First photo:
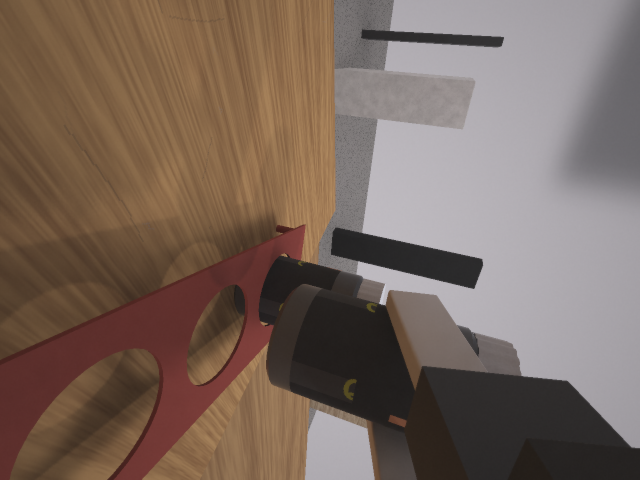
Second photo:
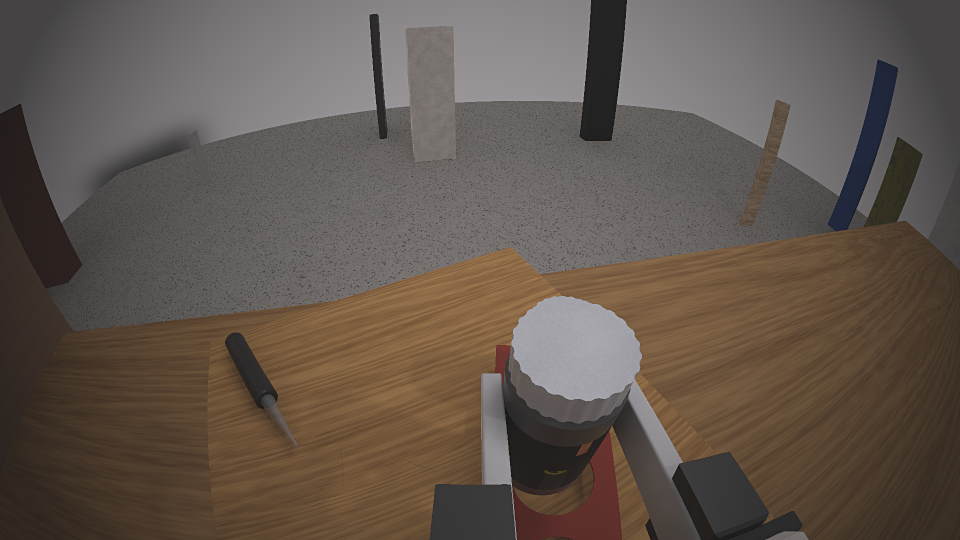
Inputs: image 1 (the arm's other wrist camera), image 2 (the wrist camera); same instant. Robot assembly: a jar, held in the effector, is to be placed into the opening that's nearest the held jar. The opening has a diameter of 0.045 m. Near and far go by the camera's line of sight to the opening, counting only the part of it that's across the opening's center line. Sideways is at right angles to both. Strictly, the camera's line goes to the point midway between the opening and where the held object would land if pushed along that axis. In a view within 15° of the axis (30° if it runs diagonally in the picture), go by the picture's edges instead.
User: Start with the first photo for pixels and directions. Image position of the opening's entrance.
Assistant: (221, 333)

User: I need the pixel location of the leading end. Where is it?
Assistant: (287, 331)

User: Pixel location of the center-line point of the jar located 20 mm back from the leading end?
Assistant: (334, 346)

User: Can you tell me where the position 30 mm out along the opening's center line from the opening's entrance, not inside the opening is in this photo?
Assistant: (283, 354)

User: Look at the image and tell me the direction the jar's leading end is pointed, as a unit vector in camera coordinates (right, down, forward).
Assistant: [-0.94, -0.22, 0.26]

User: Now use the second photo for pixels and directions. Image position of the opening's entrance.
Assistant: (553, 476)

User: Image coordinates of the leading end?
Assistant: (540, 455)

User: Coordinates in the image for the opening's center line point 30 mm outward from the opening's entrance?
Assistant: (565, 454)

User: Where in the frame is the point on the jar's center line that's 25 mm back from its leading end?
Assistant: (549, 431)

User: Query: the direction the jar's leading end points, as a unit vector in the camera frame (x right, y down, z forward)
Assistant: [0.00, 0.79, 0.62]

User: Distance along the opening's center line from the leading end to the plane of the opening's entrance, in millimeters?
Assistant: 31 mm

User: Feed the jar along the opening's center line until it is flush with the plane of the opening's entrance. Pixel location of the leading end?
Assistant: (532, 477)

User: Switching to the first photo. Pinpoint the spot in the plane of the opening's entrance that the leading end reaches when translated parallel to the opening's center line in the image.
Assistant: (222, 311)

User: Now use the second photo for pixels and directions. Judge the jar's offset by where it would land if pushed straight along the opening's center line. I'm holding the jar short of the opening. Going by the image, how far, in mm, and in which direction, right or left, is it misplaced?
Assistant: 10 mm, left

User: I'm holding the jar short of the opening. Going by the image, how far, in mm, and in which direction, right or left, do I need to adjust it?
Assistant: 10 mm, right
